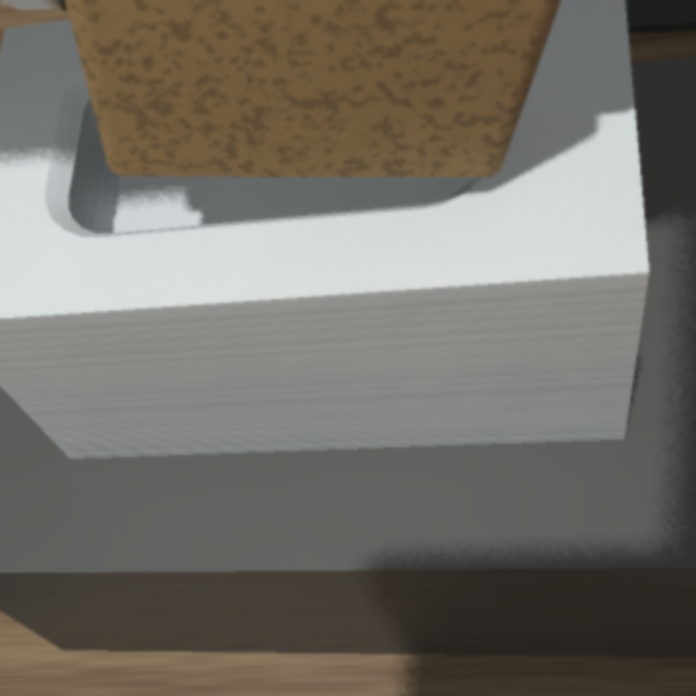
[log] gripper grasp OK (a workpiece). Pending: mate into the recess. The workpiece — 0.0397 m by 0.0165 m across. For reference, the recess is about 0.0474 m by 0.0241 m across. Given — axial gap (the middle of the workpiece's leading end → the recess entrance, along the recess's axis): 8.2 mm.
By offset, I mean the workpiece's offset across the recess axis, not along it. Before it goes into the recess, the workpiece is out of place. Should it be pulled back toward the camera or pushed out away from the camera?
Pushed out

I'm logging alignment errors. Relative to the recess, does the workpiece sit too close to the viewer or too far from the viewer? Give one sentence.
It sits too close to the viewer.

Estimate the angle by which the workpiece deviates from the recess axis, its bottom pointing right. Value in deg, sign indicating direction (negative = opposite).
-11

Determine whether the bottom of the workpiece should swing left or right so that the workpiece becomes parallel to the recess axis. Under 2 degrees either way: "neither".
Right

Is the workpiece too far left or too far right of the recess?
right

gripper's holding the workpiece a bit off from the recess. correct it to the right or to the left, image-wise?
to the left

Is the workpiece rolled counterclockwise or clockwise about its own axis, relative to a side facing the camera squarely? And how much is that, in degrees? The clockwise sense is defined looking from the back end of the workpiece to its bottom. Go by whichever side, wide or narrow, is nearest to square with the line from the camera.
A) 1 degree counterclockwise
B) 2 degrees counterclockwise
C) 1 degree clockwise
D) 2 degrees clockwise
B

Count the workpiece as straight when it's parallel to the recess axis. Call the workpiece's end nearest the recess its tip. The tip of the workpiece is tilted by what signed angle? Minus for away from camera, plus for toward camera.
-10°
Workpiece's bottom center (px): [304, 108]
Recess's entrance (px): [263, 121]
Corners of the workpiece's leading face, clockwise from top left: [114, 41], [495, 41], [504, 179], [105, 178]
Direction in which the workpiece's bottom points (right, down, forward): [0.01, 0.30, 0.95]
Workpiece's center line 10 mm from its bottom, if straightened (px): [283, 34]
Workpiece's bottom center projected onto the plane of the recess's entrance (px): [319, 161]
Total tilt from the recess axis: 15 degrees
